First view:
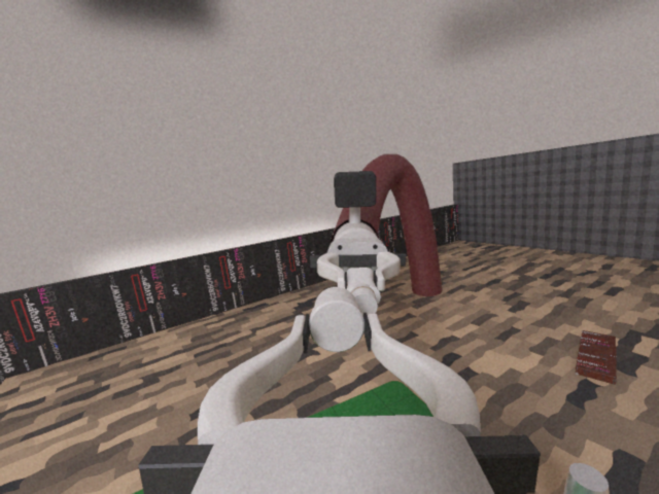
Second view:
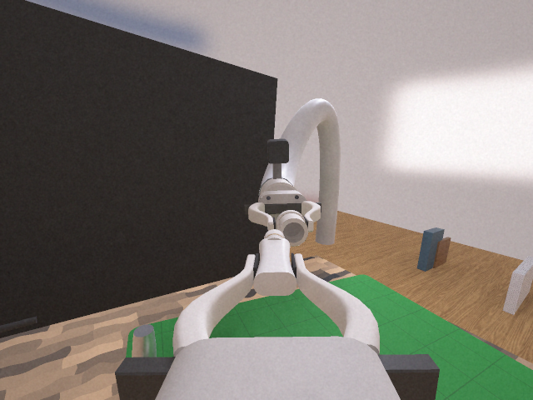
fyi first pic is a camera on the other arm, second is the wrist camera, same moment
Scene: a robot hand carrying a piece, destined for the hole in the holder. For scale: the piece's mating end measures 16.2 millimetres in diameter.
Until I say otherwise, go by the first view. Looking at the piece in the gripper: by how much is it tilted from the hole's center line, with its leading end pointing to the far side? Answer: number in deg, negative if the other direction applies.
-2

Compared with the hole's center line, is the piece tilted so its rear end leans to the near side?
No

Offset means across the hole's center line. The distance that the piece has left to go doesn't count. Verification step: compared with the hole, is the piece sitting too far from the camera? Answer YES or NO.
YES

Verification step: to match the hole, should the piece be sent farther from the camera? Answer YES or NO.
NO

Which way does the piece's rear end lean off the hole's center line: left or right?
Right

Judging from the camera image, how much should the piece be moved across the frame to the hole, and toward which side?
15.5 mm toward the left

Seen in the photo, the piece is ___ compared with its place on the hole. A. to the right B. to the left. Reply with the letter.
A
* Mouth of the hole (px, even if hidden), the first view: (336, 307)
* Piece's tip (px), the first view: (363, 306)
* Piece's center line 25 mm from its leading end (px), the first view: (361, 292)
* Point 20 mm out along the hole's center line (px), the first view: (335, 294)
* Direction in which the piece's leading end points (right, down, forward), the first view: [-0.04, 0.18, -0.98]
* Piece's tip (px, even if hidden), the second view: (274, 238)
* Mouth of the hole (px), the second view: (293, 232)
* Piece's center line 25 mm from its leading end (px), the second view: (274, 252)
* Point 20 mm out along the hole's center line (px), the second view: (297, 241)
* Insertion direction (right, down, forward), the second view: [-0.05, -0.18, 0.98]
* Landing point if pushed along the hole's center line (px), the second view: (273, 236)
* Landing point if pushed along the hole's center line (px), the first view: (364, 310)

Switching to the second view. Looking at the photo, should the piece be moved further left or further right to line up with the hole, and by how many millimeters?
Further right, 16.1 mm

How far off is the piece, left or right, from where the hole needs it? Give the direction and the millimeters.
16.1 mm left
